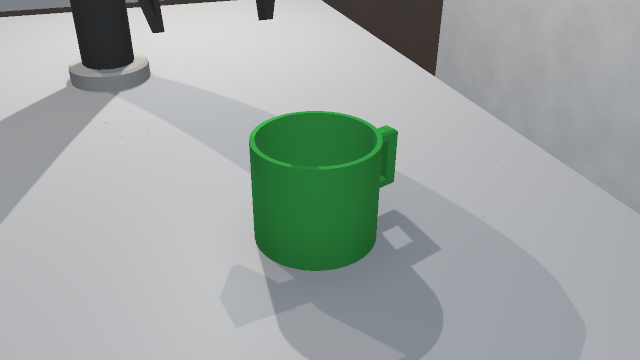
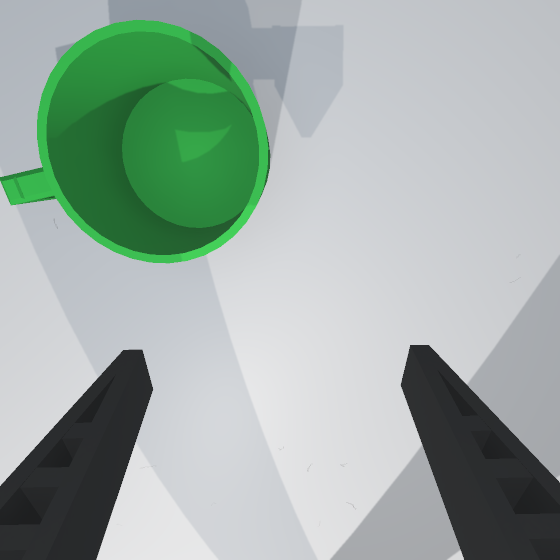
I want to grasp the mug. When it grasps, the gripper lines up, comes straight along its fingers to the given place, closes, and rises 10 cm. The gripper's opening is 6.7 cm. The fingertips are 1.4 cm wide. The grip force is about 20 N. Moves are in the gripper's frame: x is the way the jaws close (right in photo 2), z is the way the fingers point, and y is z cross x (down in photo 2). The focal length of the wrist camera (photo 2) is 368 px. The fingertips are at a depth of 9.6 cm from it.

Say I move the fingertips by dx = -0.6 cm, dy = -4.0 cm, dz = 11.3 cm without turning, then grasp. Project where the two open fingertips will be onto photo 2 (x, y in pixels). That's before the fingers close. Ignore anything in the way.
[187, 127] and [332, 125]

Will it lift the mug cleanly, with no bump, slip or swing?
Yes.
